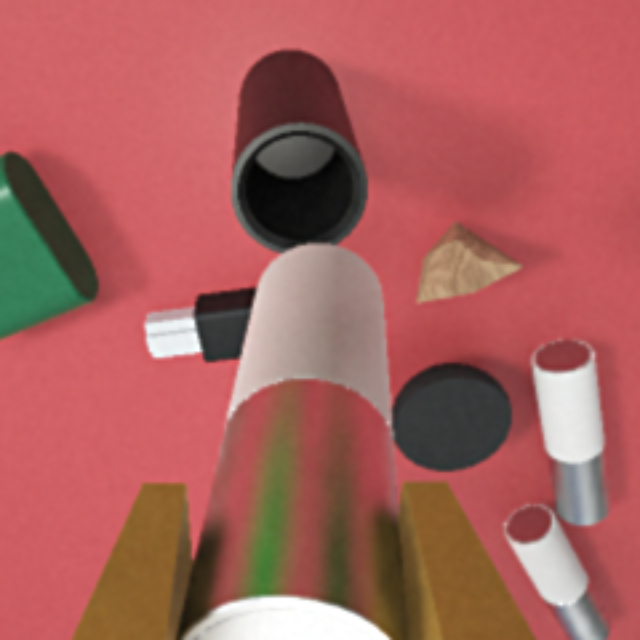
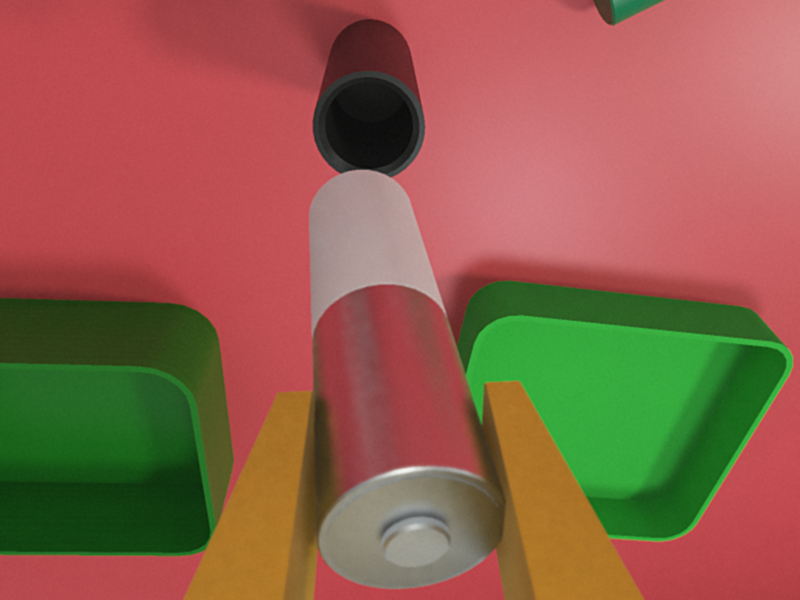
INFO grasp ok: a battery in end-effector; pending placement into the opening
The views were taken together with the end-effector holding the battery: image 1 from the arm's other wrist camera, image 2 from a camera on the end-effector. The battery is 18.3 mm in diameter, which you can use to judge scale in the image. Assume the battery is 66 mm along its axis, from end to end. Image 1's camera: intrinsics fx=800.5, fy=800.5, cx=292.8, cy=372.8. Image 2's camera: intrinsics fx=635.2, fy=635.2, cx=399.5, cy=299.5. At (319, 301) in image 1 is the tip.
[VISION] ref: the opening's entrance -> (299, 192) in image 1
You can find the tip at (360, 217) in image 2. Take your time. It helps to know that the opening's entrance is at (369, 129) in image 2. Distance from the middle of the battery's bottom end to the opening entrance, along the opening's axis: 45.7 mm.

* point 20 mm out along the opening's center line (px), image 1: (304, 234)
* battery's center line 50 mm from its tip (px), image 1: (300, 546)
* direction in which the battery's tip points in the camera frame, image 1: [0.06, -0.52, 0.85]
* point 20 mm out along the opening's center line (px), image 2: (368, 159)
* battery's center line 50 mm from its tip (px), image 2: (395, 420)
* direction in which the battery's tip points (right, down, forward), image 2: [-0.13, -0.57, 0.81]
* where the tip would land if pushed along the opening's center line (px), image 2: (364, 132)
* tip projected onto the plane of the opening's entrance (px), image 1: (305, 188)
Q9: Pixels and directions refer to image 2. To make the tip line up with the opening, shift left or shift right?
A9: right
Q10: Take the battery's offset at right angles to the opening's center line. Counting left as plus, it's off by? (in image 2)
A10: 1.0 mm
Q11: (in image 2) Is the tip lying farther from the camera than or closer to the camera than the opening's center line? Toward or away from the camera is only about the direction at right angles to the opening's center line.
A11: farther
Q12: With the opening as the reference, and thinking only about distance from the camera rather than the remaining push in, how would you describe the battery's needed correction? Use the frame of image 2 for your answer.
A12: Closer to the camera
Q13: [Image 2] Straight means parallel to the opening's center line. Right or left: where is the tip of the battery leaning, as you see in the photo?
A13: left
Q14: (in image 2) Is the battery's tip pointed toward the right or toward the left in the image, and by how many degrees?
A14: Toward the left, 6°
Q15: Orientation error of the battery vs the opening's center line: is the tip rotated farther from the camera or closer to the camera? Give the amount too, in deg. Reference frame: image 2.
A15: closer, 1°
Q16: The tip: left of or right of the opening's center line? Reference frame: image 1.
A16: right
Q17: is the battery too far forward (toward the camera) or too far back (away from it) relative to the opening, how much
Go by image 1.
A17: too far forward, 0.6 mm
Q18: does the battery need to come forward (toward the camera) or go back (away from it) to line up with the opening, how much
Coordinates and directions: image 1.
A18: back, 0.6 mm
